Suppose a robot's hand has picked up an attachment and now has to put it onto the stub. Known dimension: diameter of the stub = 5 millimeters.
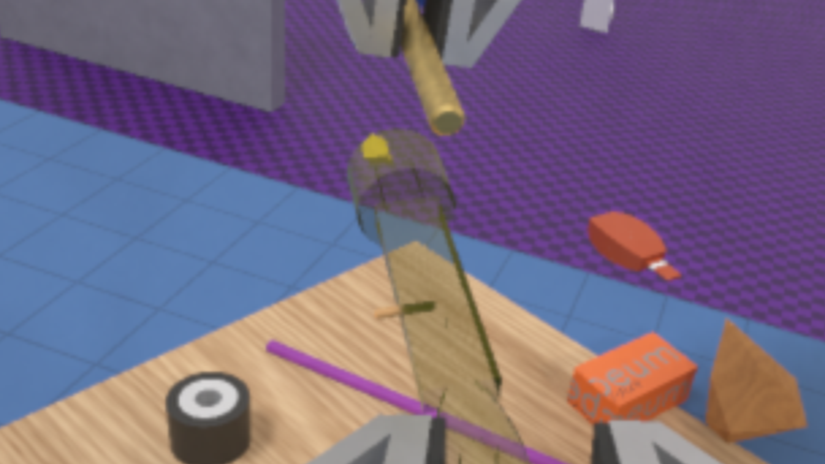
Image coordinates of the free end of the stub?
(448, 122)
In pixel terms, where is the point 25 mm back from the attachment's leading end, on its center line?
(429, 284)
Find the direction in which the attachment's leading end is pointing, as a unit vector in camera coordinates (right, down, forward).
[-0.25, -0.64, 0.73]
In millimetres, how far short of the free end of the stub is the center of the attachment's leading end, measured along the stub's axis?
3 mm
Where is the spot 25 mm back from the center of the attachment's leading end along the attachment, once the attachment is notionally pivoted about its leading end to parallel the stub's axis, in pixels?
(430, 289)
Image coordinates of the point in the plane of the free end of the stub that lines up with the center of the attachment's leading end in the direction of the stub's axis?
(390, 157)
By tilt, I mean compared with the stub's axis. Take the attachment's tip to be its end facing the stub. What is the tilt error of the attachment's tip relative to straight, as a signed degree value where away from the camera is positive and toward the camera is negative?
+2°
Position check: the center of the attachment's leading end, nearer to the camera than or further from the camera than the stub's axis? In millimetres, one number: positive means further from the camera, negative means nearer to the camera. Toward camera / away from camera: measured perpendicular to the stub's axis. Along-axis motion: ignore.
+2
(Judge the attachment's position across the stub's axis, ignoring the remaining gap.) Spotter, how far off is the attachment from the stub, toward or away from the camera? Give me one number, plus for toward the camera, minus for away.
-2 mm
